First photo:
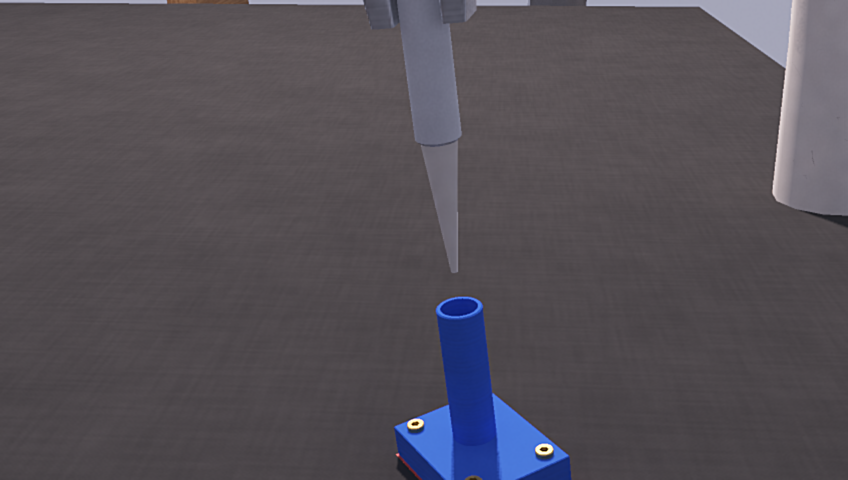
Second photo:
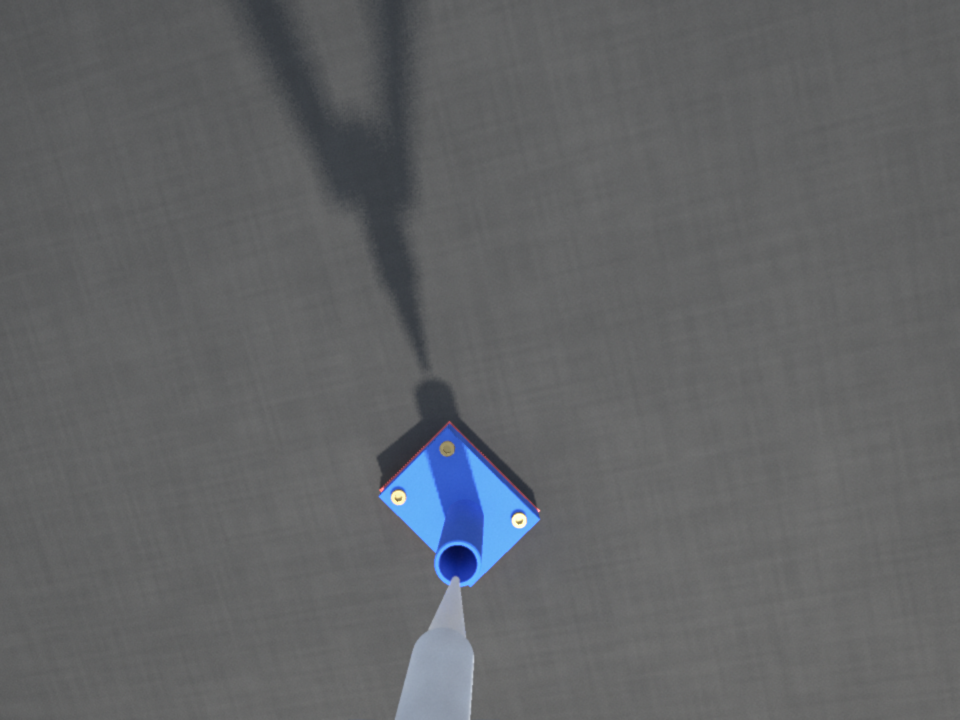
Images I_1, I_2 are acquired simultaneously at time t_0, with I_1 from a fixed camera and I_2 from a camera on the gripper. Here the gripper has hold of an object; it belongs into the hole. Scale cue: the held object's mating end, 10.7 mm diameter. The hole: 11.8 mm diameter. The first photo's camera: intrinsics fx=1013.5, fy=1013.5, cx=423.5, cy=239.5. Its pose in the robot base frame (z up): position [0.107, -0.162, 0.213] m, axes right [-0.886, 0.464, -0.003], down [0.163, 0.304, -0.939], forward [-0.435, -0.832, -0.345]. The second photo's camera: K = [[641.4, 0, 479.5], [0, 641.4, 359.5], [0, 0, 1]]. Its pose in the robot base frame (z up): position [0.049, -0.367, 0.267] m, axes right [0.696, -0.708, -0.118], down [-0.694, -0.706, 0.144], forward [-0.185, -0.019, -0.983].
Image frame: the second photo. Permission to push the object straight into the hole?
Yes. It's lined up and straight, so slide it straight in.
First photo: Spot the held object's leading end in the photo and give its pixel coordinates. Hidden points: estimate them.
(454, 271)
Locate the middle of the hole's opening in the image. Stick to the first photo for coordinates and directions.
(459, 307)
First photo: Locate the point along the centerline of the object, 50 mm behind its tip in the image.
(435, 112)
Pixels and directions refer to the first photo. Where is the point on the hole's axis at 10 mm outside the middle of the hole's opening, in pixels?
(455, 278)
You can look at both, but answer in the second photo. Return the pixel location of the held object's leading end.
(455, 580)
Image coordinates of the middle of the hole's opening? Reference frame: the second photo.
(457, 563)
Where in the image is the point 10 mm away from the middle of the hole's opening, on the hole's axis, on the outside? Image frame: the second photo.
(455, 576)
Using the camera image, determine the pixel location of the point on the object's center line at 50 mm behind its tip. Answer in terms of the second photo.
(440, 675)
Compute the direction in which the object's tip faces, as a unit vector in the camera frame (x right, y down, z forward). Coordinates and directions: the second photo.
[0.03, -0.05, 1.00]
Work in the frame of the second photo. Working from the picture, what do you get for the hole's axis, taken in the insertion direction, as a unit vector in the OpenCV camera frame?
[0.02, -0.05, 1.00]
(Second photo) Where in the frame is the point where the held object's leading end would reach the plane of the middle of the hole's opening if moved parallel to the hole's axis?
(458, 564)
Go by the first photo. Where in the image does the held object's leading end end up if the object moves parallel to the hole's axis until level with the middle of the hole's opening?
(458, 307)
